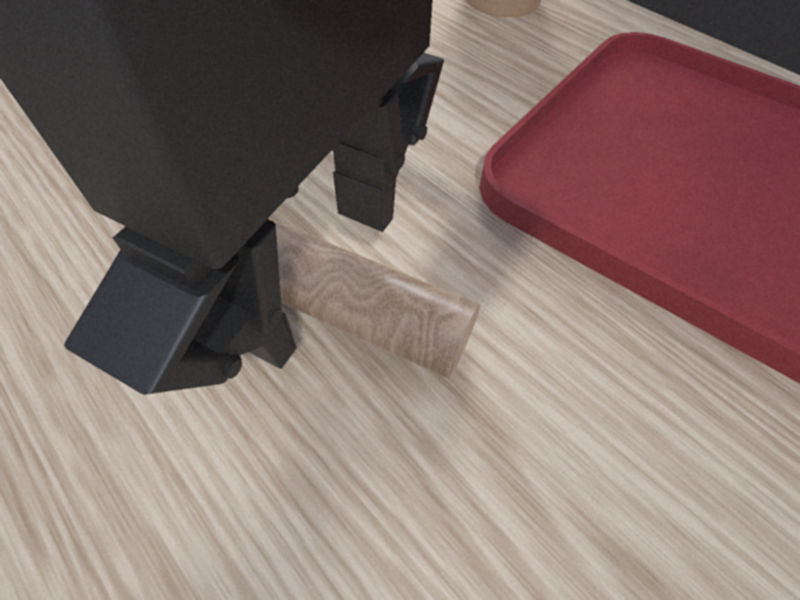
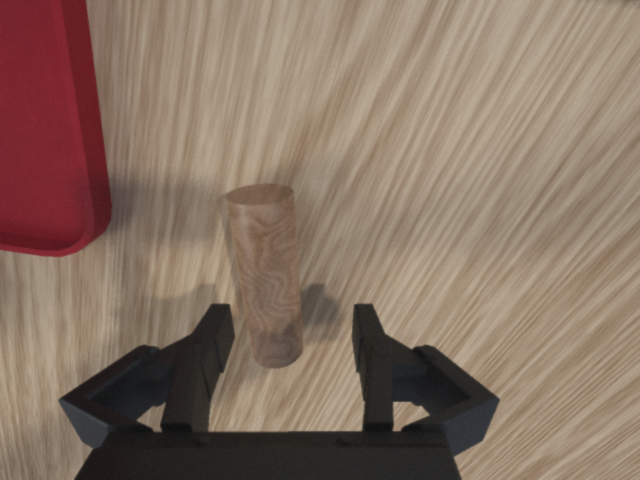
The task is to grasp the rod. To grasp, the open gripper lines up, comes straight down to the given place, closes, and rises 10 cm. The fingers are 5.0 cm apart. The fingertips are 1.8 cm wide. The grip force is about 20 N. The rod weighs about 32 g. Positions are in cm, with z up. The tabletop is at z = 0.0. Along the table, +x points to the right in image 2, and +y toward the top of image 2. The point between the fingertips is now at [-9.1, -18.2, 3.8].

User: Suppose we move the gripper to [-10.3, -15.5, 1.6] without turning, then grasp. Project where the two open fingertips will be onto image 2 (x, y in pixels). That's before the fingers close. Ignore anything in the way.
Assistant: [210, 236] and [323, 237]

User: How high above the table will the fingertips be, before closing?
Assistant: 1.6 cm

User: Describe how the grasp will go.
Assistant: It's held firmly, and lifts cleanly.

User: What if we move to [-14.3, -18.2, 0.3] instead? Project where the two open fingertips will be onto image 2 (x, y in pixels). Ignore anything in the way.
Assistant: [150, 274] and [247, 274]

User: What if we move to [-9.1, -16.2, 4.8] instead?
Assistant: [218, 296] and [358, 296]

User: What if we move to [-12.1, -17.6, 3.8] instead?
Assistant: [159, 308] and [281, 309]

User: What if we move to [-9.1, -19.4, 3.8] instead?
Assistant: [236, 340] and [351, 340]

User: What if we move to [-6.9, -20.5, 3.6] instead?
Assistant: [290, 356] and [399, 356]

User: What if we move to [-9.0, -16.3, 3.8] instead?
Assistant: [231, 282] and [359, 282]

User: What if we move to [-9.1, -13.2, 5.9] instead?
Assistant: [191, 233] and [368, 234]

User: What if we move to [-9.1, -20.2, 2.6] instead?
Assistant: [244, 334] and [348, 334]
